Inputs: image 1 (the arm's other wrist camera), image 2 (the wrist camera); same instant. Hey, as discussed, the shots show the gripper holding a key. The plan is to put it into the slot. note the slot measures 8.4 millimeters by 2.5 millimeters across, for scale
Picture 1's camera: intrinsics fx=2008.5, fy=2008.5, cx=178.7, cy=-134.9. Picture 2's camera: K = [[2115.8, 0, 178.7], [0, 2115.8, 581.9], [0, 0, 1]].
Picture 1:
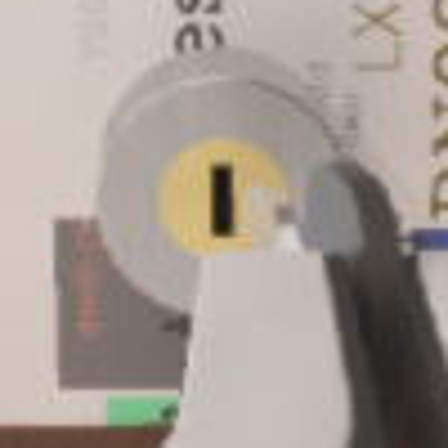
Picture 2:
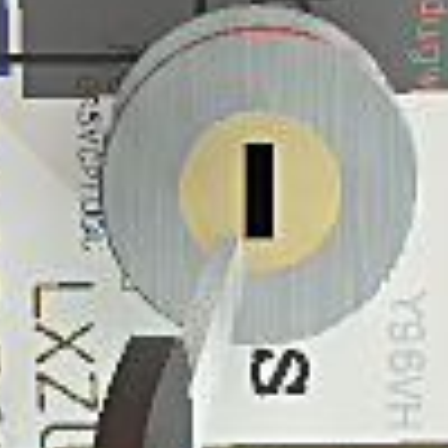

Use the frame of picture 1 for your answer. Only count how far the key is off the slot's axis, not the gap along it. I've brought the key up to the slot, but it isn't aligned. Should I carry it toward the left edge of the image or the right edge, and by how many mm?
The left edge, 3 mm

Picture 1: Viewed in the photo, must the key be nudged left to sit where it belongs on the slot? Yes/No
Yes

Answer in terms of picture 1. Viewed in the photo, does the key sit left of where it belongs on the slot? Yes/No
No

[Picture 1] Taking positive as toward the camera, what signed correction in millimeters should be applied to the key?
-3 mm

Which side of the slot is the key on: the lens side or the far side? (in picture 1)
the lens side

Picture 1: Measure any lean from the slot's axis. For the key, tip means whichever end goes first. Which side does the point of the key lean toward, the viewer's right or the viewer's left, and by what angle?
The viewer's left, 9.2°

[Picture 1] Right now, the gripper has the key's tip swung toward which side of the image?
Left

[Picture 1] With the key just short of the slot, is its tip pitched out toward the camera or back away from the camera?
Back away from the camera
